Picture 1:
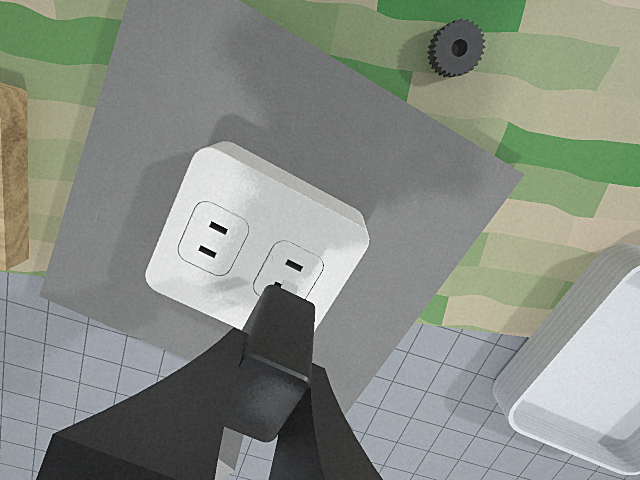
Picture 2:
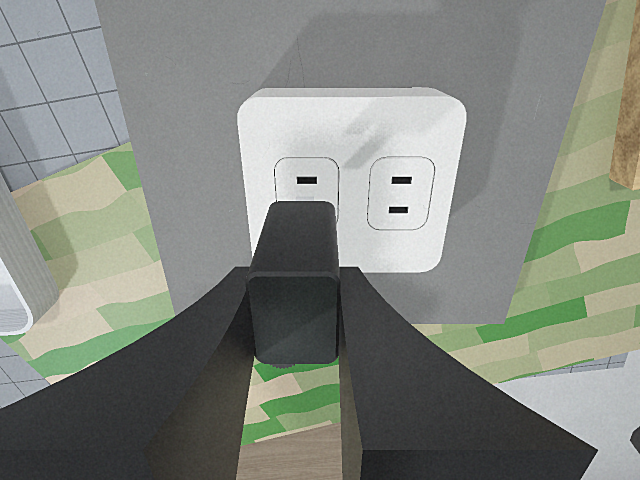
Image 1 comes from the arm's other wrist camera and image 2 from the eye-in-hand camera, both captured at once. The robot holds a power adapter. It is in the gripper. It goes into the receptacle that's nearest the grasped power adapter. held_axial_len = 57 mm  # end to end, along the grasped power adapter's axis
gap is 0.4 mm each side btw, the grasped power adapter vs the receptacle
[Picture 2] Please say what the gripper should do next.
It's lined up and straight, so guide it straight in.
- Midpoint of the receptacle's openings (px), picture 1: (287, 276)
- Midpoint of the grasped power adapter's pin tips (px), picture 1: (283, 295)
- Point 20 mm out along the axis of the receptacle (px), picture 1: (282, 298)
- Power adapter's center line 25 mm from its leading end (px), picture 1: (275, 331)
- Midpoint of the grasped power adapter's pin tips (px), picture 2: (305, 214)
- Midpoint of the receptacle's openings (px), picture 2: (307, 195)
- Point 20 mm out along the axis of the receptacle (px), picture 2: (305, 217)
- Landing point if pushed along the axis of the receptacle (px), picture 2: (307, 195)
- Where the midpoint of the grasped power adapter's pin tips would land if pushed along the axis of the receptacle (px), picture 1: (287, 276)
